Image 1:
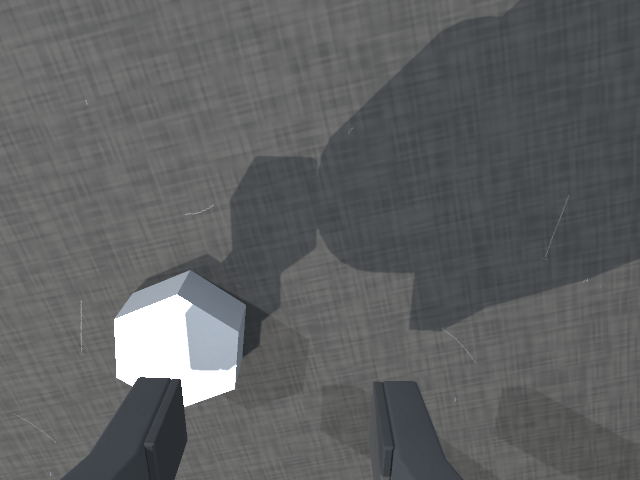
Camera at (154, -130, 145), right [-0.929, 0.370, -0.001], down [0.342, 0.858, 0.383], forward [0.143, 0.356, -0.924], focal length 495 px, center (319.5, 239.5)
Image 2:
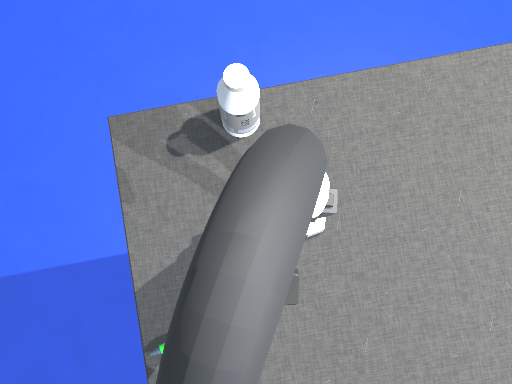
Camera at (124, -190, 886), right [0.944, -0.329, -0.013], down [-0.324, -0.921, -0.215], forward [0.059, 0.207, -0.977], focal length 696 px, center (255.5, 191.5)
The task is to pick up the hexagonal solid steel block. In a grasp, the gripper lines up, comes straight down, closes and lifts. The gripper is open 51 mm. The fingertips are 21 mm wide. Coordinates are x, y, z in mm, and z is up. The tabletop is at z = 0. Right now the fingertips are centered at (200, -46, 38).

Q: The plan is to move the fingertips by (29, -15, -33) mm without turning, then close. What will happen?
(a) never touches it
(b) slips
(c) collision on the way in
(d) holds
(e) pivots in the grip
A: d

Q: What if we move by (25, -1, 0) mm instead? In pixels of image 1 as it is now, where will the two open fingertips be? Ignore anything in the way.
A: (103, 433) and (285, 436)

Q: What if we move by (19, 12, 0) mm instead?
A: (143, 459) and (320, 461)

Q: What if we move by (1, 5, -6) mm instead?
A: (196, 408) and (372, 411)

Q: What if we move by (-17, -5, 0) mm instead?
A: (233, 376) and (425, 379)
